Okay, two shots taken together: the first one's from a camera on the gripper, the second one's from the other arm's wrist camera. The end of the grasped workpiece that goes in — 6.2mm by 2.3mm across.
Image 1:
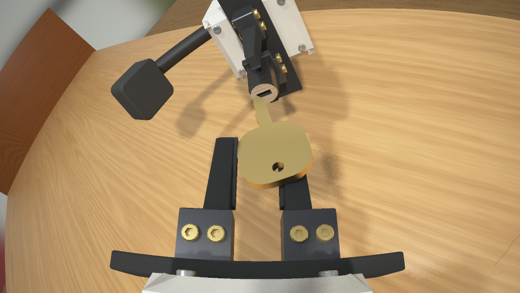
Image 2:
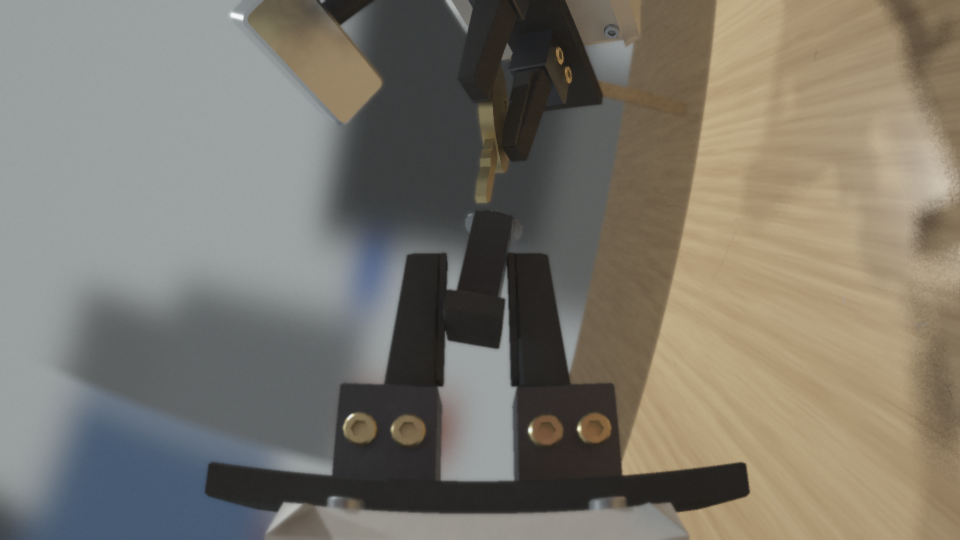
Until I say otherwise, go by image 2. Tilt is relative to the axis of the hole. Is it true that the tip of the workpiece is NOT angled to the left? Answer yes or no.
yes

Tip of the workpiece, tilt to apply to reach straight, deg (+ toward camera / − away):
-8.5°

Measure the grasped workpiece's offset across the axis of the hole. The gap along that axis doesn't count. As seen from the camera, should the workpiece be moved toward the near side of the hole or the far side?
far

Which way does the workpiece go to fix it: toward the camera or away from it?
Away from the camera, 2.3 mm.

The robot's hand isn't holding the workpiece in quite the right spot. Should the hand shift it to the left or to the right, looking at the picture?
It should shift it to the right.

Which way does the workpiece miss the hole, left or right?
left

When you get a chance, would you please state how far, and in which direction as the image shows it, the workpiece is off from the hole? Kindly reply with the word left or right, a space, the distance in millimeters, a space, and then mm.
left 3.9 mm
